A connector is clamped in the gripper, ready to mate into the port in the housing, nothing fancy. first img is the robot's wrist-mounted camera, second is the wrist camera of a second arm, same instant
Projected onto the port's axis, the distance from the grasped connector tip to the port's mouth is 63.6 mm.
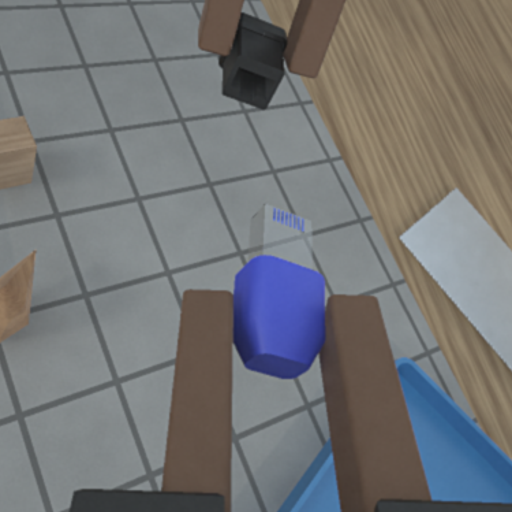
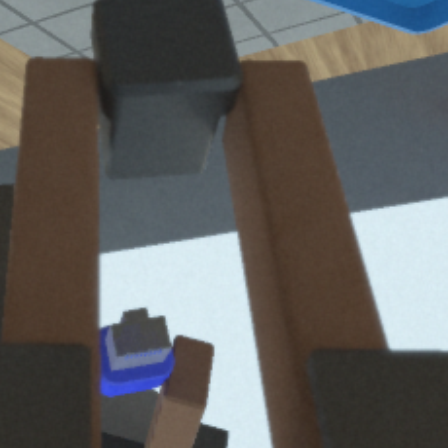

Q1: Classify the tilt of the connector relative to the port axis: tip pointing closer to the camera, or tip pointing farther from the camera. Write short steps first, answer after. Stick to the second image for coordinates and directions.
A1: Tip at [141, 335]
30 mm back along its center line: [128, 364]
If it were straight, that would be at [130, 382]
The difference has a component of 17.0 px farther from the camera
At about 4.33 px/mm, that's 17.0 / 4.33 = 3.9 mm
Its rear end leans asin(3.9 / 30) = 7° that way, so its tip points closer to the camera
Final answer: closer
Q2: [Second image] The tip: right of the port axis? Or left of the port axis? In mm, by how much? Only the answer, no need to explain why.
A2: right, 5.3 mm
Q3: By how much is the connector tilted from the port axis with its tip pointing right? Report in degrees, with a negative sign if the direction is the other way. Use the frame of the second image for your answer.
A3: 3
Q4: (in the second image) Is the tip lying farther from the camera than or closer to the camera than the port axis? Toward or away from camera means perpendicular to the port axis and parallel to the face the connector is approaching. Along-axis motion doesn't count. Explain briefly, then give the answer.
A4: The second image: tip at [141, 335], port at [149, 135]
The first image: tip at [280, 219], port at [252, 83]
Let g be the gap along the axis, d the offset away from the second image's camera, and s the offset to the right in the second image
s ≈ 5.3 mm
In the second image it looks 40.5 mm out along the axis: 0.55 g - 0.83 d + 0.03 s = 40.5
In the first image it looks 28.8 mm out along the axis: 0.53 g + 0.84 d + 0.08 s = 28.8
Solving: g = 63.7 mm, d = -6.4 mm
Final answer: closer
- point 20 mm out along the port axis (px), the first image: [253, 123]
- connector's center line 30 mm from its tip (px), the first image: [277, 343]
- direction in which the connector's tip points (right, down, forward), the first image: [0.08, -0.83, 0.56]
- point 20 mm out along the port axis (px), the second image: [138, 199]
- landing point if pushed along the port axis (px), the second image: [177, 177]
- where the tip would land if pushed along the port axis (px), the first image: [272, 65]
